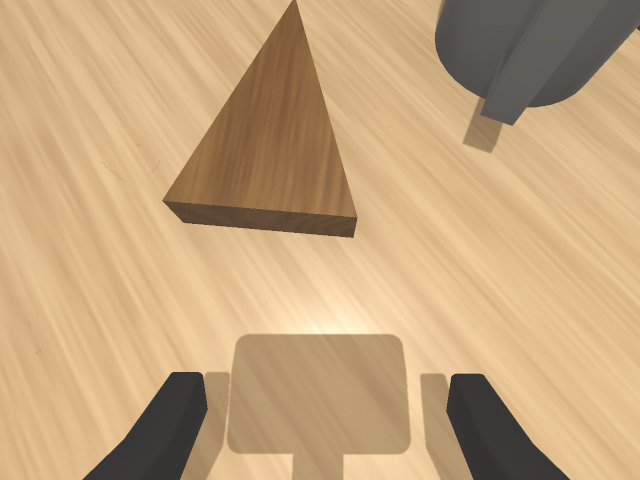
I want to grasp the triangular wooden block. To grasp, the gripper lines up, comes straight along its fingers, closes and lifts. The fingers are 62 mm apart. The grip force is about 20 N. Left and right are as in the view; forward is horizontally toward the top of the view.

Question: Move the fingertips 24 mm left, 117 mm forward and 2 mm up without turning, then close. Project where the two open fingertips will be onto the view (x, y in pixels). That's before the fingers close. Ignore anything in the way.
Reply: (171, 41) and (343, 40)

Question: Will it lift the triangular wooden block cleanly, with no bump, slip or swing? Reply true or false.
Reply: false

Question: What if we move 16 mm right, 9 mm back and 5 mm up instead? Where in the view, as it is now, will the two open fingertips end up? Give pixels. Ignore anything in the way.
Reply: (264, 434) and (530, 437)
